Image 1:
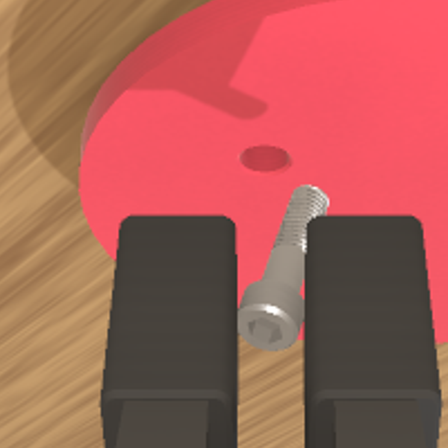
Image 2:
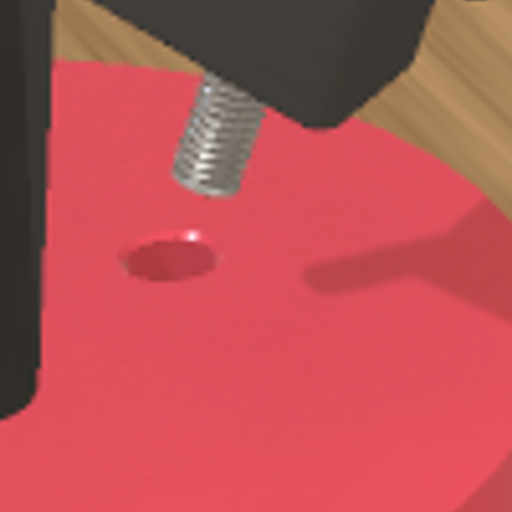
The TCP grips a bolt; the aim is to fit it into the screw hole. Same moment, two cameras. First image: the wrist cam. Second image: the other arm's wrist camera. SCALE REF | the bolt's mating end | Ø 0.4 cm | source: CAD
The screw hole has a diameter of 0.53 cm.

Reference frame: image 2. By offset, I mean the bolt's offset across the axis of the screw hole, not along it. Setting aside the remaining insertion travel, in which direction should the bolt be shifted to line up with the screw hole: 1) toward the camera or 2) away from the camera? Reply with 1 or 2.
2

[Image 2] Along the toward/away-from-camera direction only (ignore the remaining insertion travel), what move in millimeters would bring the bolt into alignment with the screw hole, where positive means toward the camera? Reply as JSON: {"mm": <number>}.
{"mm": -6.9}

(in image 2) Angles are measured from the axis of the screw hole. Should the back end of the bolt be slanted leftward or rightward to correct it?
It should be slanted leftward.

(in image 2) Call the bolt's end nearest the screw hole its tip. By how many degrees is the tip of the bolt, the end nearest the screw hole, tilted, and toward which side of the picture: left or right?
21° to the left

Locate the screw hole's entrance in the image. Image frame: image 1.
x=264, y=161

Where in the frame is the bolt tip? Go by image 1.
x=310, y=198

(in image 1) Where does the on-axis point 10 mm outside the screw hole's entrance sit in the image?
x=264, y=243

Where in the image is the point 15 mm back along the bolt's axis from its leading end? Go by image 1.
x=274, y=303

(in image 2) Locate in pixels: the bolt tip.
x=203, y=182

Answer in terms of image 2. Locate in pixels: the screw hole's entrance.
x=170, y=255

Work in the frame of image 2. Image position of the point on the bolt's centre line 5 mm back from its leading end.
x=231, y=100

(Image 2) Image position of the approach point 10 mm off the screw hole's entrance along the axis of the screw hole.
x=159, y=95

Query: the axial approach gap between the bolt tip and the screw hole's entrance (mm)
8.0 mm

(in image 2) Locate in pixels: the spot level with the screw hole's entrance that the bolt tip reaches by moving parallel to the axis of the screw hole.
x=212, y=312

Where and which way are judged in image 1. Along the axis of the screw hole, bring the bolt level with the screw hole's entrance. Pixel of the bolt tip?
x=309, y=132
